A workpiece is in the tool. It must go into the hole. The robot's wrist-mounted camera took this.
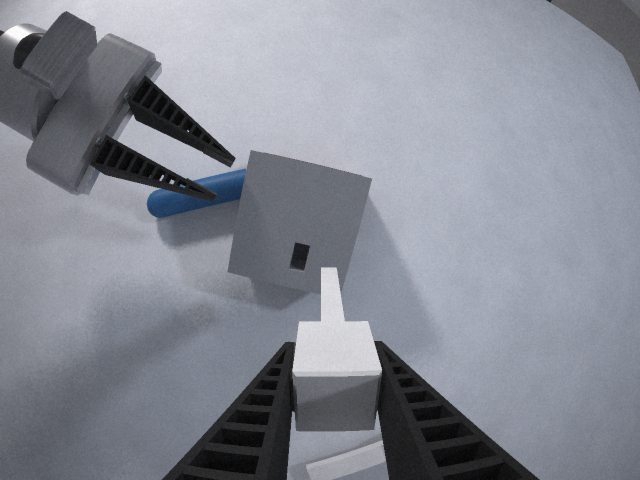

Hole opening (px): [299, 257]
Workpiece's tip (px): [328, 281]
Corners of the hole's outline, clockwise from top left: [295, 242], [310, 246], [304, 271], [289, 268]
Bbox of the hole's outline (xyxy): [289, 242, 310, 271]
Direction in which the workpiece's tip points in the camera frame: [0.00, -0.23, 0.97]
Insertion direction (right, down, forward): [0.00, -0.23, 0.97]
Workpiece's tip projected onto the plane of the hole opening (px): [327, 263]
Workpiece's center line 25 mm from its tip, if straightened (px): [329, 298]
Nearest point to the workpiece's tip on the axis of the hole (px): [295, 274]
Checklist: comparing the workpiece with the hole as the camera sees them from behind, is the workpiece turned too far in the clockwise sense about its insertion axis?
No
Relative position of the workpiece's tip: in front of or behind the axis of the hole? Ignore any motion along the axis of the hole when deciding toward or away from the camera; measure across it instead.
Behind
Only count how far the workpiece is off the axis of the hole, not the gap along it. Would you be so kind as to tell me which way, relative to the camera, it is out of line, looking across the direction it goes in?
Away from the camera
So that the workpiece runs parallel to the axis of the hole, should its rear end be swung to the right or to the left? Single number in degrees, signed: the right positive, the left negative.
0
